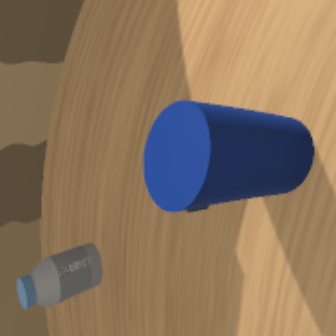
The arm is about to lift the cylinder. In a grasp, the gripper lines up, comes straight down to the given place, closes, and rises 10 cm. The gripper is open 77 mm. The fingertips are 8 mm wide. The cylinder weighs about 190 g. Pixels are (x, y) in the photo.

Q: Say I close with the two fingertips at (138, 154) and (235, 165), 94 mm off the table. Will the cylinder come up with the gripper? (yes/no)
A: yes
